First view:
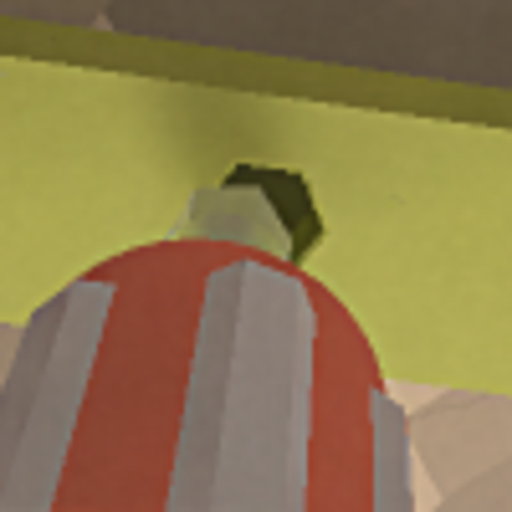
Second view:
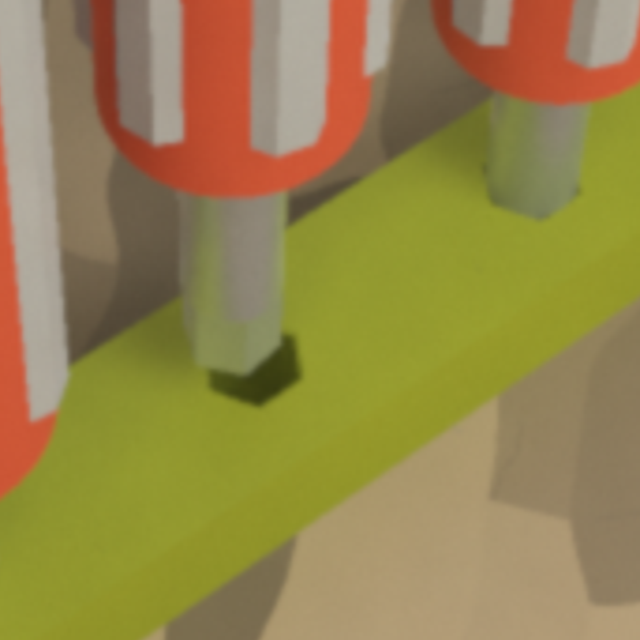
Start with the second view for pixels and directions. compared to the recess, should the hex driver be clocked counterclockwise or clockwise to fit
clockwise
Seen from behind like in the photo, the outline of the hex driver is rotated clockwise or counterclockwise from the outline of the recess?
counterclockwise
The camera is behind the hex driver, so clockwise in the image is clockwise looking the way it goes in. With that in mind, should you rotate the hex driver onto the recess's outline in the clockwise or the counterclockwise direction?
Rotate it in the clockwise direction.
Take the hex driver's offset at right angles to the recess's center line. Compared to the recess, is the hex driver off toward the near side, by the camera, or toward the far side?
Toward the near side, 1 mm.
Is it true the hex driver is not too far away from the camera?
Yes
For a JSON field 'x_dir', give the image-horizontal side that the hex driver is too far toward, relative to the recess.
left
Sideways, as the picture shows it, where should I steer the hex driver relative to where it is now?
Further right
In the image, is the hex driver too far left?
Yes
